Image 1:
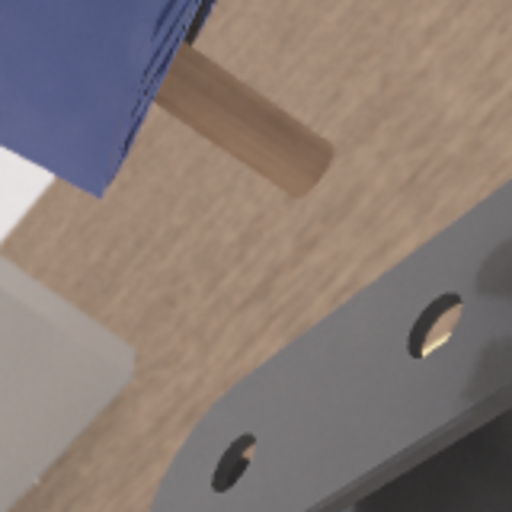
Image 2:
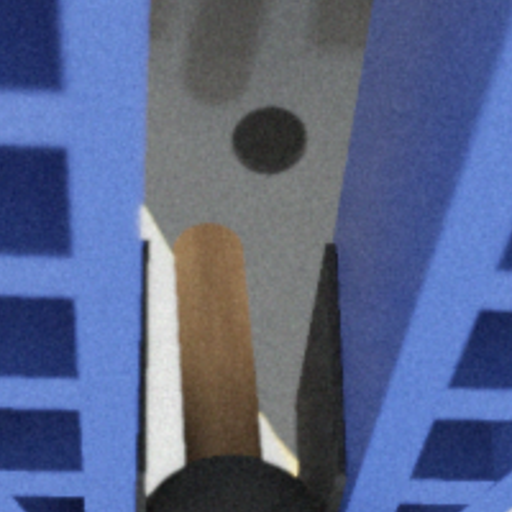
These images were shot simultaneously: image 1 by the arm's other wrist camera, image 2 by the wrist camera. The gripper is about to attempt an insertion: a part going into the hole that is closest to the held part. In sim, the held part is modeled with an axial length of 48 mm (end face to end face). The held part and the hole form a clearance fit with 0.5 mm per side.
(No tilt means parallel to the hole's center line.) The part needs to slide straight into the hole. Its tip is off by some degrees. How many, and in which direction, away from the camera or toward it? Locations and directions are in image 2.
2 degrees, toward the camera.
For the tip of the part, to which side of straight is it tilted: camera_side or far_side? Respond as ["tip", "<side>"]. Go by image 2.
["tip", "camera_side"]
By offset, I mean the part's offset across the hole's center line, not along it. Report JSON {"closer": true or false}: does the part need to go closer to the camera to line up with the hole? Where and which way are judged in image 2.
{"closer": true}
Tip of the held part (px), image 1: [313, 171]
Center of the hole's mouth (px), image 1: [434, 324]
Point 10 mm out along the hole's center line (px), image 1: [341, 256]
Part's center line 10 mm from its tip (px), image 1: [216, 104]
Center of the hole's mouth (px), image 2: [269, 141]
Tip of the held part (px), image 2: [207, 252]
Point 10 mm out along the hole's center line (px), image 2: [275, 205]
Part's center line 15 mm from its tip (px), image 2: [217, 376]
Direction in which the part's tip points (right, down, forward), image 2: [-0.07, -0.72, 0.69]
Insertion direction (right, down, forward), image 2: [-0.04, -0.70, 0.72]
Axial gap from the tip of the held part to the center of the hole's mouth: 15 mm
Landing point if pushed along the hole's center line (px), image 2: [203, 152]
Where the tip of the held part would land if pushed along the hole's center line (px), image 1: [449, 272]
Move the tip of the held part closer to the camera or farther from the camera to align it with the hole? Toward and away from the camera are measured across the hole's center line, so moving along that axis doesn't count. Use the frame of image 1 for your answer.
Closer
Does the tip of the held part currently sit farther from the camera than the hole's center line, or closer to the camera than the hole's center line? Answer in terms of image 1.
Farther
